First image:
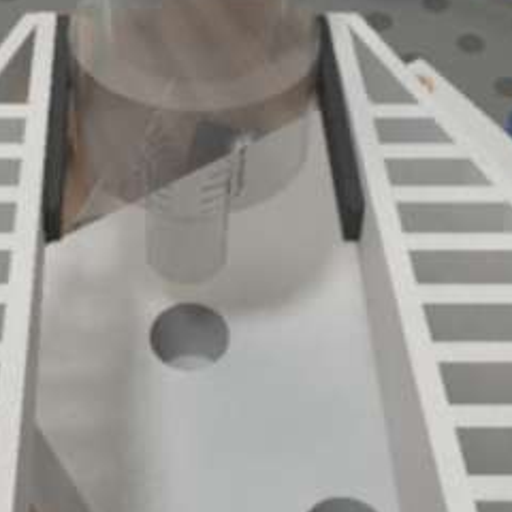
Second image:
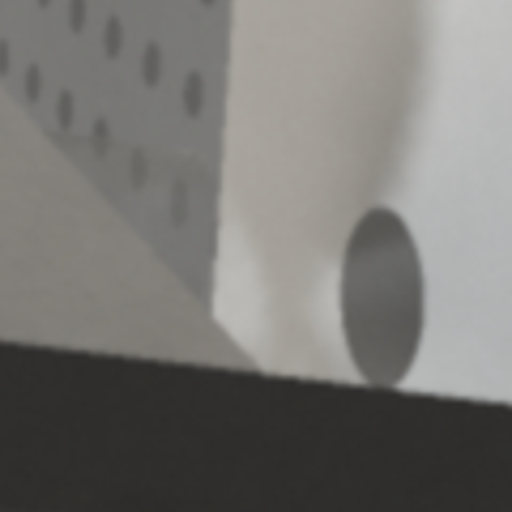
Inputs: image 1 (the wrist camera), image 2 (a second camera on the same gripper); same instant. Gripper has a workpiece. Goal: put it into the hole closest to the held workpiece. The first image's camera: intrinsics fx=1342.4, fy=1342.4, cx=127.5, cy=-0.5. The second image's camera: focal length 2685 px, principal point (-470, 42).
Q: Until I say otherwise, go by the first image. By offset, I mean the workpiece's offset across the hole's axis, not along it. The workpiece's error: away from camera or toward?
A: Away from the camera.

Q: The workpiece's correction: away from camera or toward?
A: Toward the camera.

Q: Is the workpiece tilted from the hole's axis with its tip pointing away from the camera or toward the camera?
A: Toward

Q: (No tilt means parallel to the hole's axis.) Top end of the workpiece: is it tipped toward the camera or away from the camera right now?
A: away

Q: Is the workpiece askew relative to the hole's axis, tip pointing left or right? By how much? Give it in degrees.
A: Left, 2.3 degrees
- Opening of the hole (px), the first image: (189, 336)
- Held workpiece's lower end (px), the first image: (186, 255)
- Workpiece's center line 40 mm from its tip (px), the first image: (193, 34)
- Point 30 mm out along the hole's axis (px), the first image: (186, 204)
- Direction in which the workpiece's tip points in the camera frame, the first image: [0.00, 0.81, 0.58]
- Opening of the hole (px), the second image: (381, 298)
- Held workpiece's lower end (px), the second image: (185, 237)
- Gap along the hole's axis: 11 mm
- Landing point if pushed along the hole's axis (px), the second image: (348, 240)
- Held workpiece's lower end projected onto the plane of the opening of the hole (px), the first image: (187, 302)
